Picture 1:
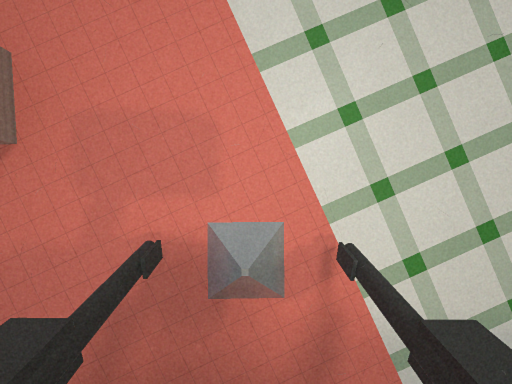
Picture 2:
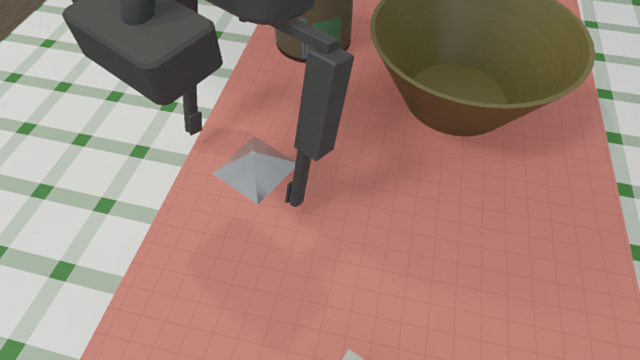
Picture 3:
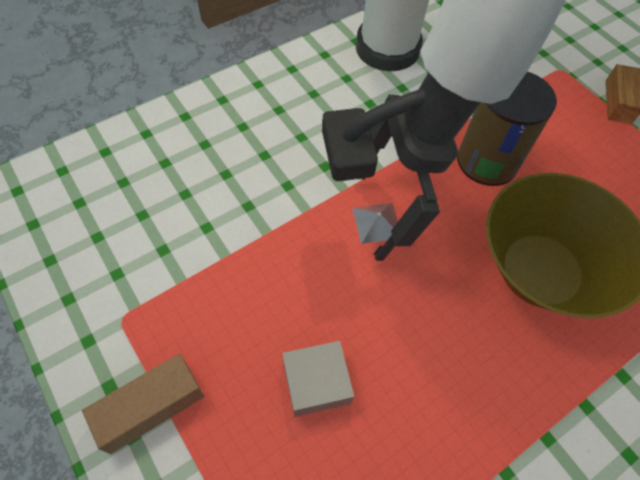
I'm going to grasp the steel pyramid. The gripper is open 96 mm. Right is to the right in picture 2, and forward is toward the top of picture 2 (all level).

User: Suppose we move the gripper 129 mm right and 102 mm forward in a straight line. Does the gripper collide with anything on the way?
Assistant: Yes.
